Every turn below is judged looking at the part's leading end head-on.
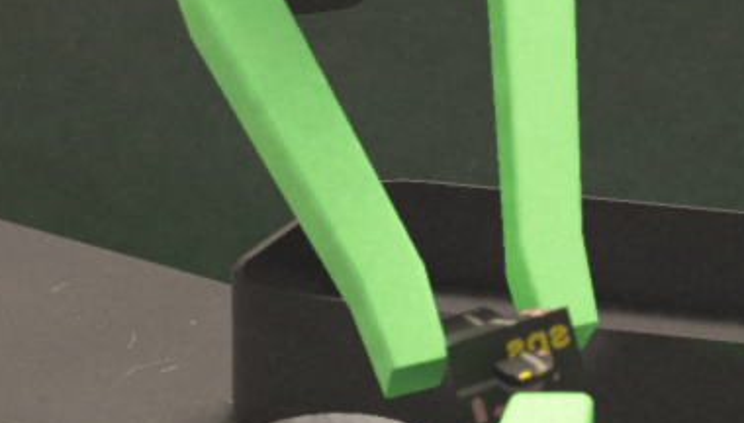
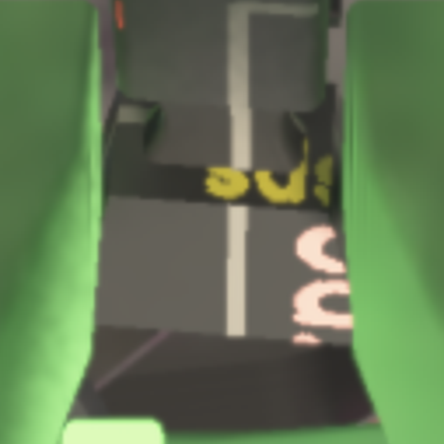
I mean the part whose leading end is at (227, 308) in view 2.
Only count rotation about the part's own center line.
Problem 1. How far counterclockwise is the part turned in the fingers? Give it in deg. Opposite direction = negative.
+5
